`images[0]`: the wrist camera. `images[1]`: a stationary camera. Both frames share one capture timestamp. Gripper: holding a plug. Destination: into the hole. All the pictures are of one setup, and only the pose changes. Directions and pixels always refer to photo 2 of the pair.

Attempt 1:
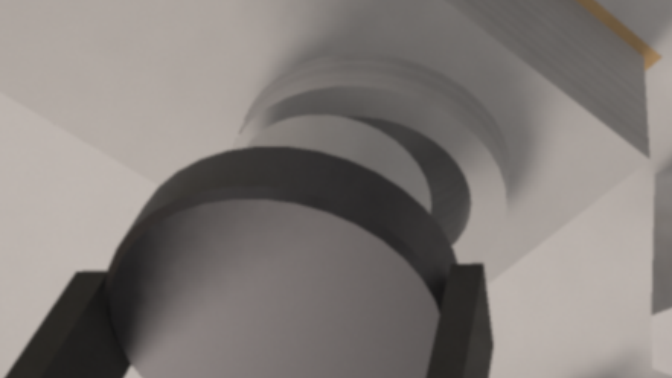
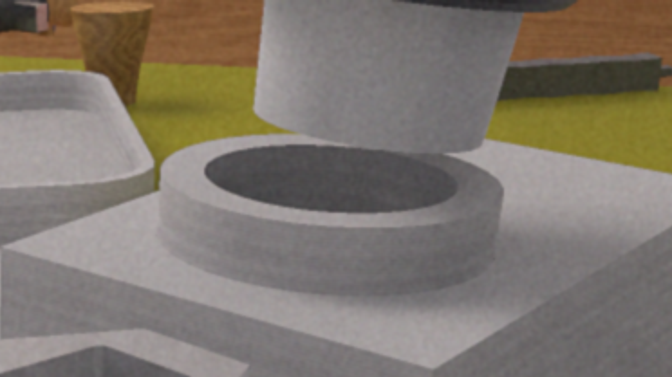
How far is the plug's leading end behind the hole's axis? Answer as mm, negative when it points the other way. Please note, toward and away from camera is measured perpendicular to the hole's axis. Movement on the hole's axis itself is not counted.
4.6
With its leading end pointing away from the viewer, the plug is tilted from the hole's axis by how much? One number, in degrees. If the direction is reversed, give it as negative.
-3
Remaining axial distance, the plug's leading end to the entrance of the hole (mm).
5.4 mm

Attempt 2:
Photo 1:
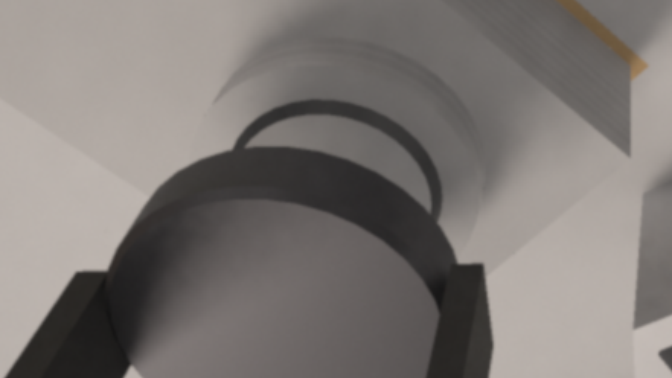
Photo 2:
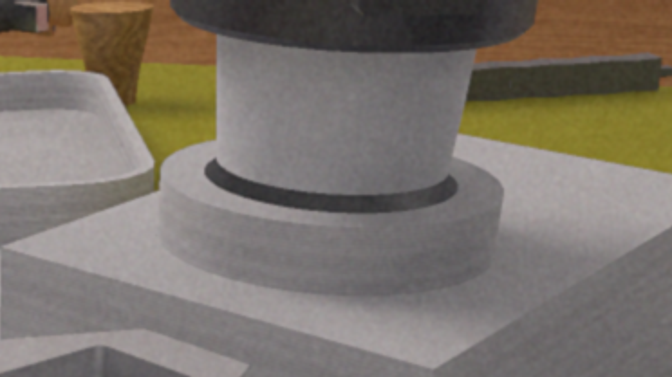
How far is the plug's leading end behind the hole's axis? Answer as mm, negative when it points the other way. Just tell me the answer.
0.0
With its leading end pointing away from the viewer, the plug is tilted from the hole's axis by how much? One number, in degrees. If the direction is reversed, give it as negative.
0
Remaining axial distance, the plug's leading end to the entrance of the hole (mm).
1.8 mm

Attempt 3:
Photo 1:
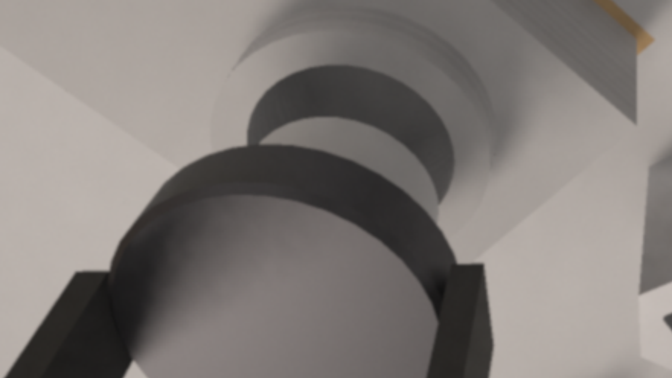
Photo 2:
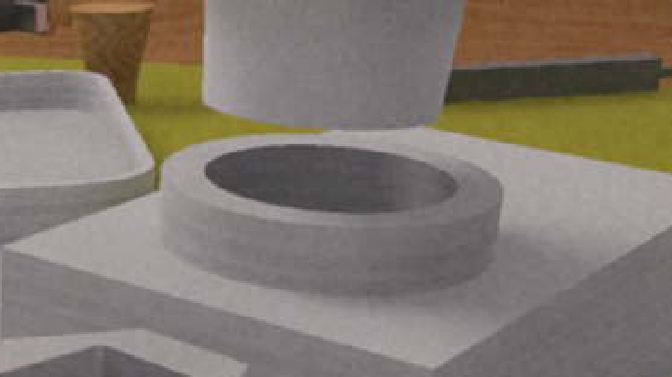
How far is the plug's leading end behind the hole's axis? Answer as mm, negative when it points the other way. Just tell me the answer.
-0.9
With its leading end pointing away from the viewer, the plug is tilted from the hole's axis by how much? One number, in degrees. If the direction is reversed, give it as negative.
-3
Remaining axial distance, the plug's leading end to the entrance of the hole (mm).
8.5 mm

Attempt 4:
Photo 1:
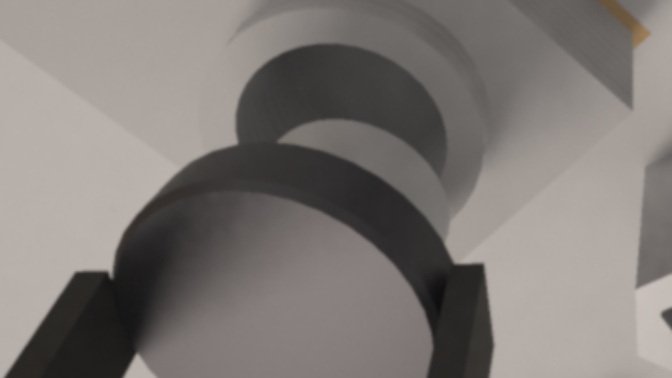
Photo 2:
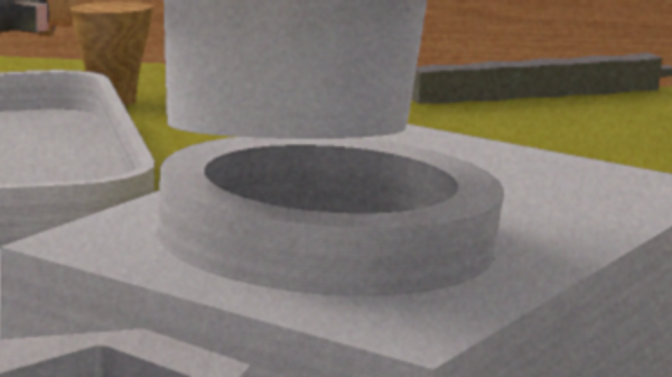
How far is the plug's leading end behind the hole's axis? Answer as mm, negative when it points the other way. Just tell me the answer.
-4.3
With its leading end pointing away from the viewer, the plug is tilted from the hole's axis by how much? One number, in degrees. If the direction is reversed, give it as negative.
-7
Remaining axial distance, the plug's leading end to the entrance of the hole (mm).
6.9 mm
